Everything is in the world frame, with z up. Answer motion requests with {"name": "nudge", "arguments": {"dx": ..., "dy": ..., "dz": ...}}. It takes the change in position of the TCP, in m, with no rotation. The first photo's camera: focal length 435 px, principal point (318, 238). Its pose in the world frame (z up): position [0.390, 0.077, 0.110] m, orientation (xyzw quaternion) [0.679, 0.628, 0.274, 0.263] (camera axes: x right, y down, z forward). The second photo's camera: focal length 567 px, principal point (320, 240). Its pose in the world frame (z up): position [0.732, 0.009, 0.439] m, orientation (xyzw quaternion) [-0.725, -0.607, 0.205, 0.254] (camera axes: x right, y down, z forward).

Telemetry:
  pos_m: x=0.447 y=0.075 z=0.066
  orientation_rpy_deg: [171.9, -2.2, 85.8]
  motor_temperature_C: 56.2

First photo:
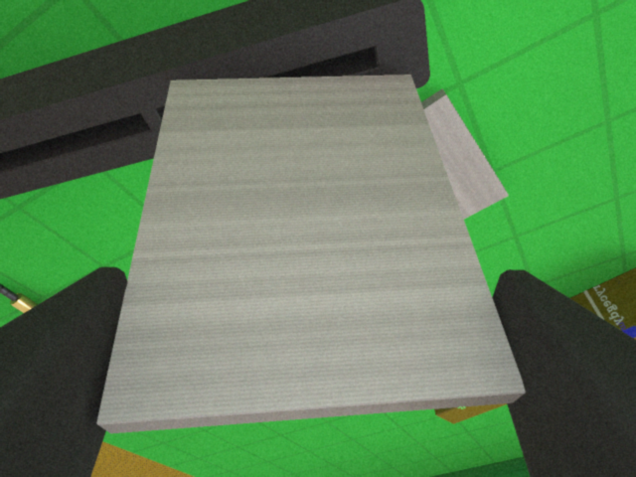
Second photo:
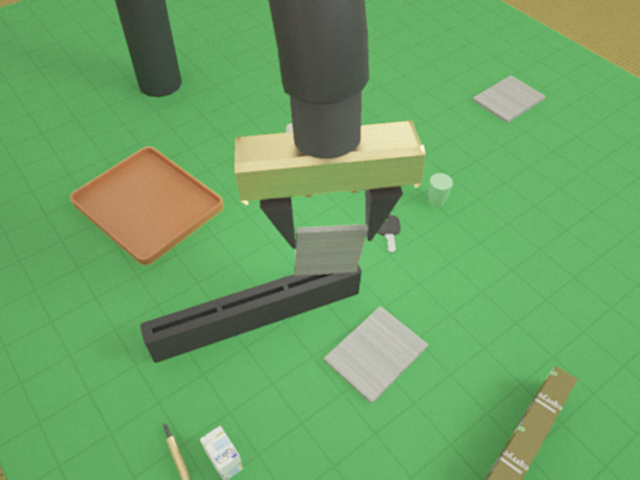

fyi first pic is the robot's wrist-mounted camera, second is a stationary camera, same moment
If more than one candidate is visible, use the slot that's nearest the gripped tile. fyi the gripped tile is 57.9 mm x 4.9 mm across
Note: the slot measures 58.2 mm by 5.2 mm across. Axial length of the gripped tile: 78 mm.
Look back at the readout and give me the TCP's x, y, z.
x=0.447 y=0.075 z=0.066

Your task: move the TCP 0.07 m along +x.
{"name": "nudge", "arguments": {"dx": 0.070, "dy": 0.000, "dz": 0.000}}

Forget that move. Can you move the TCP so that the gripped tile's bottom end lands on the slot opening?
{"name": "nudge", "arguments": {"dx": 0.002, "dy": -0.008, "dz": -0.004}}
